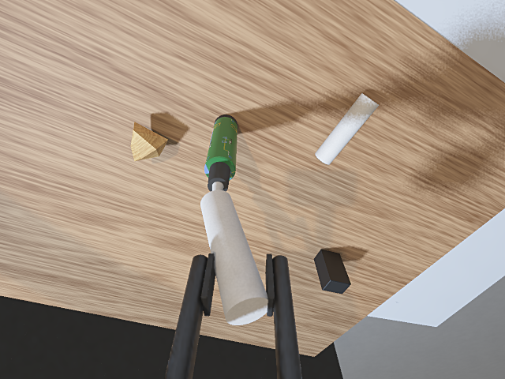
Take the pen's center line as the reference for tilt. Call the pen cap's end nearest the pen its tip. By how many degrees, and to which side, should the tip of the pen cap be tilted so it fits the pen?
15° to the right
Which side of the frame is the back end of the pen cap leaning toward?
Right
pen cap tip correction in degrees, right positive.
15
